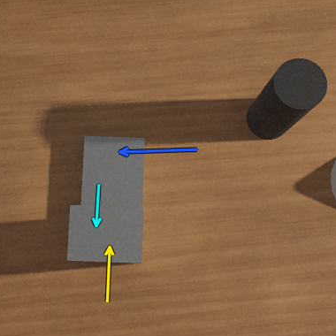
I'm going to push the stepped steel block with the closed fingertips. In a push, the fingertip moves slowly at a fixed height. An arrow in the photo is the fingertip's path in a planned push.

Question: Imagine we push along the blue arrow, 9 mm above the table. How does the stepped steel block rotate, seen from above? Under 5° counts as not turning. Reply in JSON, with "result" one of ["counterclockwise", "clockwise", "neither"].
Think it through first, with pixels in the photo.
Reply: The push goes from (196, 149) to (120, 152).
In the photo, it goes mostly left.
The center of mass is at (109, 221).
The push's line passes above the center of mass.
Pushing left, above the center of mass, turns it counterclockwise.
Answer: {"result": "counterclockwise"}
